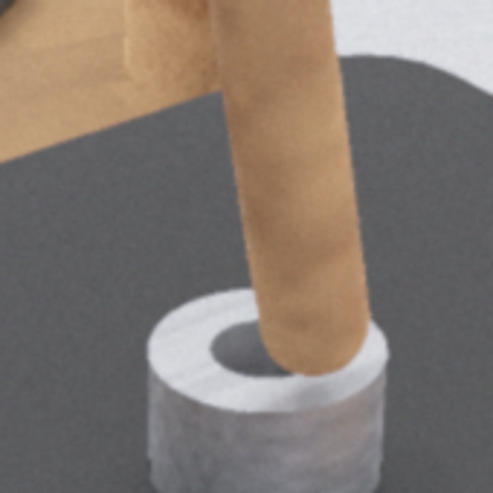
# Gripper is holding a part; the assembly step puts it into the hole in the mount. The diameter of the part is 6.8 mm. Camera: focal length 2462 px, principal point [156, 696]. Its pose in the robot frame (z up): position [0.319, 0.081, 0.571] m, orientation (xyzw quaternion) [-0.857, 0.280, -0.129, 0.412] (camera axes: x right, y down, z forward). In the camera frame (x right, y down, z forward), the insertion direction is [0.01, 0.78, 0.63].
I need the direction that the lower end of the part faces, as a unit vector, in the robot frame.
[0.15, -0.05, -0.99]

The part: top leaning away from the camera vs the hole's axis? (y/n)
No

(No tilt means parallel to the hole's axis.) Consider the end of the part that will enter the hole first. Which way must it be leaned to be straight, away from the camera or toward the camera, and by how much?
Toward the camera, 3°

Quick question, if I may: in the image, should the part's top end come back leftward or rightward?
It should come back 8° rightward.

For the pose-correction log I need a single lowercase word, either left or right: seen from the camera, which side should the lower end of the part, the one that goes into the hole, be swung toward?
left

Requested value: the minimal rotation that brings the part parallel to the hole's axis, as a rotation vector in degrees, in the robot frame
[3, 9, 0]

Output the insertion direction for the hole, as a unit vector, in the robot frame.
[0.00, 0.00, -1.00]

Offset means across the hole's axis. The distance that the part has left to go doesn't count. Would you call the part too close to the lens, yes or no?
Yes

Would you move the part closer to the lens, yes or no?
No

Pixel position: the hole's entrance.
[267, 348]

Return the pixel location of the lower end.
[320, 366]

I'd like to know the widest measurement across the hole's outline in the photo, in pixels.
116 px

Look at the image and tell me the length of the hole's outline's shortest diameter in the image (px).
60 px

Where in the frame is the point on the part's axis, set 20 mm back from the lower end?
[280, 75]

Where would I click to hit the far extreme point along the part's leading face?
[320, 352]

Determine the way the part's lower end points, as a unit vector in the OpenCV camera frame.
[0.16, 0.74, 0.66]

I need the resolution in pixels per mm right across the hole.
15.7

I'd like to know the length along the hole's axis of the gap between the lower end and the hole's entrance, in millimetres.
1 mm

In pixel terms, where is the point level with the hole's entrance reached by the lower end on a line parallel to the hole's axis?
[320, 382]

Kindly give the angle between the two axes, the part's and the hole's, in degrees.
9°
